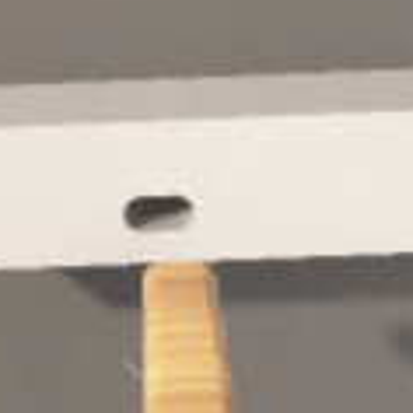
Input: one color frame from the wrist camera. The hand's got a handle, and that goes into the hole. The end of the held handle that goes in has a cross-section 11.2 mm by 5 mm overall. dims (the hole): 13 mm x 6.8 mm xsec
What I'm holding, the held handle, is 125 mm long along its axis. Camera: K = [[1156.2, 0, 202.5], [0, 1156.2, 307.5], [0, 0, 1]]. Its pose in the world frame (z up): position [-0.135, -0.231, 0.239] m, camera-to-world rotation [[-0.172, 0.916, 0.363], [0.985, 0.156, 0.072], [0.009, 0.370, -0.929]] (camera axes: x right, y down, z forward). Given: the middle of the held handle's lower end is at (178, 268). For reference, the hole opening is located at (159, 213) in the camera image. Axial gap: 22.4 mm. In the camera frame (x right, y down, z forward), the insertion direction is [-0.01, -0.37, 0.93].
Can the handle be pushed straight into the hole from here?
Not yet. Tilt the handle's rear end 2° left, pivoting on its leading end. Move the handle 4 mm left and 2 mm closer to the camera. Then push it straight in.
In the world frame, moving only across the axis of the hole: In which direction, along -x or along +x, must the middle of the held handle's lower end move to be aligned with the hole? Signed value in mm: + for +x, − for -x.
-2
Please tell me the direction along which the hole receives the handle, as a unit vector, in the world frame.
[0.00, 0.00, -1.00]
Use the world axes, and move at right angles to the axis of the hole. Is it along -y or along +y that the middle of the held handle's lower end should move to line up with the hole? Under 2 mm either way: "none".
-y
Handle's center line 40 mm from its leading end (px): (188, 382)
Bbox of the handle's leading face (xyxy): [157, 259, 199, 277]
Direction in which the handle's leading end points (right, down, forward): [-0.05, -0.40, 0.91]
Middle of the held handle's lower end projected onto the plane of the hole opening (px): (179, 226)
